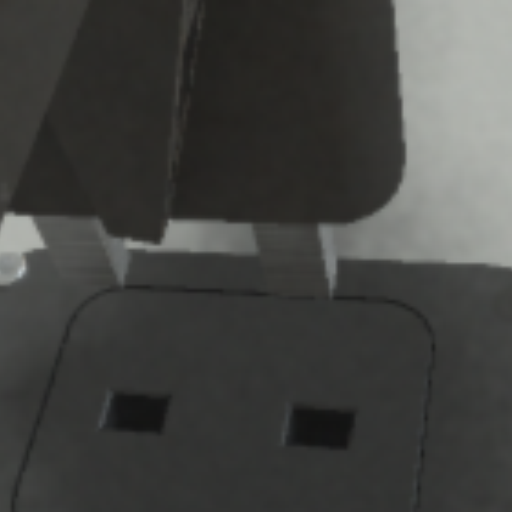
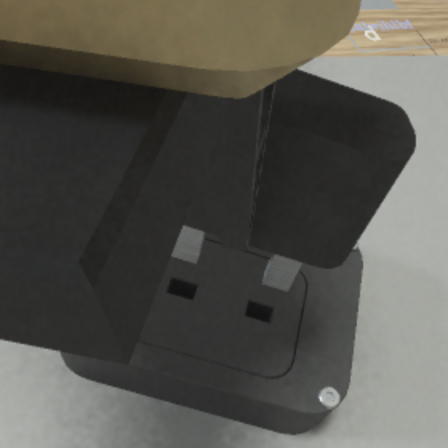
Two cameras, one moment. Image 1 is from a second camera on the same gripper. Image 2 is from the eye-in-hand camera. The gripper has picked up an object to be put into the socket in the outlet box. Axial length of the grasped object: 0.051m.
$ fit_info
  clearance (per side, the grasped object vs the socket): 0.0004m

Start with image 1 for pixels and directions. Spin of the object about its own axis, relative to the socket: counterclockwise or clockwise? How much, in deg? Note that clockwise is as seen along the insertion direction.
0 degrees
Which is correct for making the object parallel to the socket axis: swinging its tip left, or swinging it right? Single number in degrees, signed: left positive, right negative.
1
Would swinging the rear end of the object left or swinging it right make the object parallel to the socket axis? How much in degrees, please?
1 degree right
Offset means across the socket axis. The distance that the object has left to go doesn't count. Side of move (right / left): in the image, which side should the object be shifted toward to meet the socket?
Left
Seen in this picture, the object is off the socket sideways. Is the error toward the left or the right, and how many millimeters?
Toward the right, 2 mm
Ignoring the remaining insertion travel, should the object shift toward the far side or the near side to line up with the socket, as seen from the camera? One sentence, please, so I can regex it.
It should shift toward the near side.
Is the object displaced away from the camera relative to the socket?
Yes
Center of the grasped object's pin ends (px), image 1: (199, 277)
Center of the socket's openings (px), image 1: (225, 418)
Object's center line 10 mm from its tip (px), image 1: (178, 217)
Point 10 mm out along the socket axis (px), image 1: (209, 371)
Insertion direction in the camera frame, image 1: [0.17, 0.60, 0.78]
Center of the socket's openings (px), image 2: (221, 299)
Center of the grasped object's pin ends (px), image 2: (231, 268)
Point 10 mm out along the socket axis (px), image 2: (227, 281)
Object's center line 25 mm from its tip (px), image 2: (254, 196)
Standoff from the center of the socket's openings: 22 mm
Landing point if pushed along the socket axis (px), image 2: (217, 311)
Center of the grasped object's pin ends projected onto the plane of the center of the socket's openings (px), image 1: (233, 390)
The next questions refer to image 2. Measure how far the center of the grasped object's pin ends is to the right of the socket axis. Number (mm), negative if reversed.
0
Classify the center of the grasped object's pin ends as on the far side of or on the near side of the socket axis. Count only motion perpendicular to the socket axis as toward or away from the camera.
Near side
